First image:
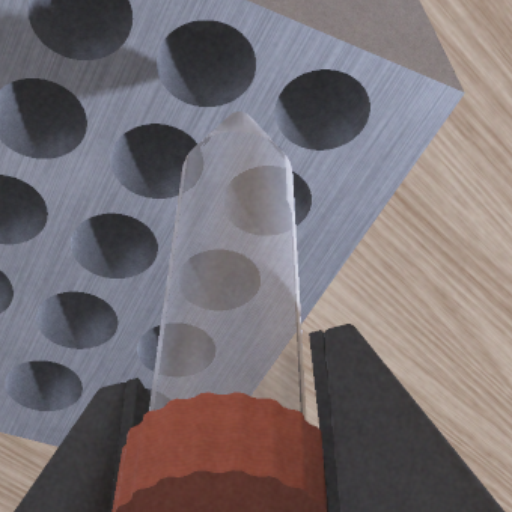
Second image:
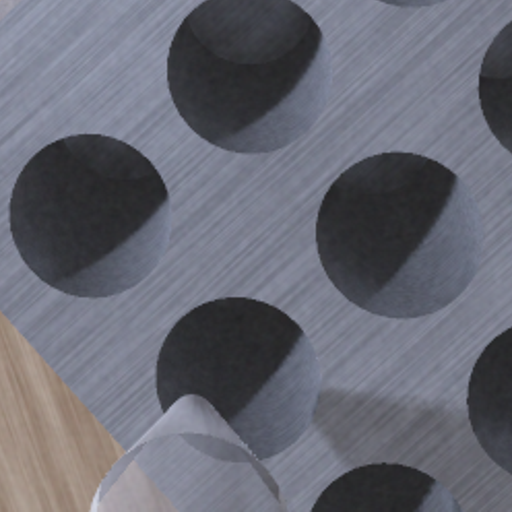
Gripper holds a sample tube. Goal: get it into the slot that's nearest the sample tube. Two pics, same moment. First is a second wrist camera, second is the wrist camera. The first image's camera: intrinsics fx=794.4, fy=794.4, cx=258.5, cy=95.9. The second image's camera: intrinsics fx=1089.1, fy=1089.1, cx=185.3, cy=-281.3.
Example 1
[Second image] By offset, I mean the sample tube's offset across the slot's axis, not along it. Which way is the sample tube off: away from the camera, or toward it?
toward
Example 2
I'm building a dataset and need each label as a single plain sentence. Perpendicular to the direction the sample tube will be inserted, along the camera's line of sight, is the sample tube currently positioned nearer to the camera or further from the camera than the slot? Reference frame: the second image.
It is positioned nearer to the camera.
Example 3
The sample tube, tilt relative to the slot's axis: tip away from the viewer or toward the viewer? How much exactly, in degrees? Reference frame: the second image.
0 deg
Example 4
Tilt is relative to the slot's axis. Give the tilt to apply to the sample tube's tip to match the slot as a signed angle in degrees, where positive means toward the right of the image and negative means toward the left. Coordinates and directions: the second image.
+2°
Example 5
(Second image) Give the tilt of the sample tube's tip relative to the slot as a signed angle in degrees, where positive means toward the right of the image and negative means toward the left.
-2°
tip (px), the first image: [239, 121]
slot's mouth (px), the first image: [206, 65]
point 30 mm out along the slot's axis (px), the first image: [202, 151]
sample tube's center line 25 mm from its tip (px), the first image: [236, 208]
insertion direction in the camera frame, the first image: [-0.03, -0.52, 0.85]
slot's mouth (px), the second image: [237, 379]
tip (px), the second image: [192, 416]
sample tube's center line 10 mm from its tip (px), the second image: [190, 482]
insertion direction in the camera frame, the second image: [0.06, 0.00, 1.00]
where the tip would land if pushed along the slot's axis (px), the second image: [199, 333]
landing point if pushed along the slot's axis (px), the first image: [238, 79]
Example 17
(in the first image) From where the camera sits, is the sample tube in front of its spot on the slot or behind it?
behind
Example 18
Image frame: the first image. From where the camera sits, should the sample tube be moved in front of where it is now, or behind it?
in front
